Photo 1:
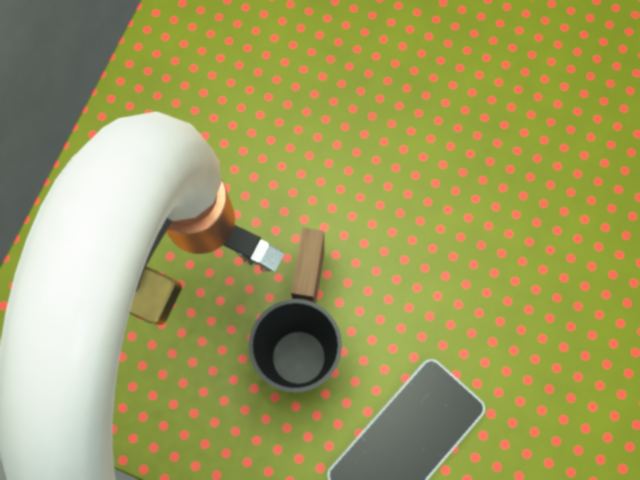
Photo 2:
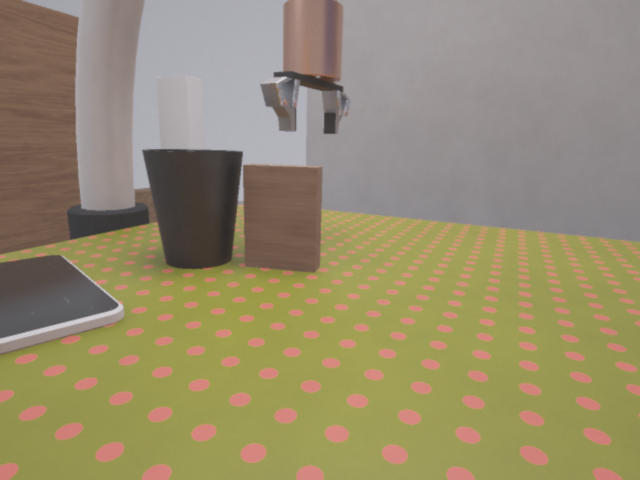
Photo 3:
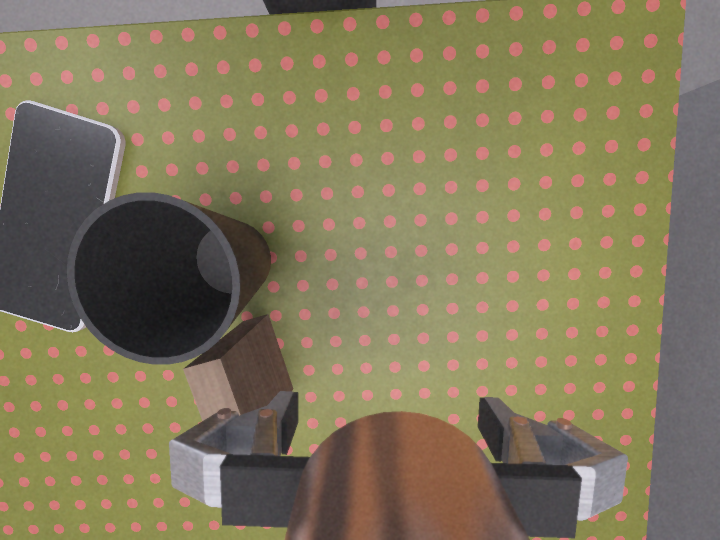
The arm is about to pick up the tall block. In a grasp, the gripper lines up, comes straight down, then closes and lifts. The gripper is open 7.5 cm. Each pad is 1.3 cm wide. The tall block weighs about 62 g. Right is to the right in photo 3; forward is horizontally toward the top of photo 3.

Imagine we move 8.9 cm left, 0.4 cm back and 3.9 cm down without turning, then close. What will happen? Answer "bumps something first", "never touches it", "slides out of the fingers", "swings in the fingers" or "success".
success

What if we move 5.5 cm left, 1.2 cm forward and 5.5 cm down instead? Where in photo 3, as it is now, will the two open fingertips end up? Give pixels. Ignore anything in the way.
[222, 335] and [352, 338]

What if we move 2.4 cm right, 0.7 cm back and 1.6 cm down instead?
[357, 404] and [519, 409]

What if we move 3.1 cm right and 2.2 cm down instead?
[371, 382] and [528, 387]

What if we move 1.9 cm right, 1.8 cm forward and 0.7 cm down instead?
[345, 361] and [521, 365]
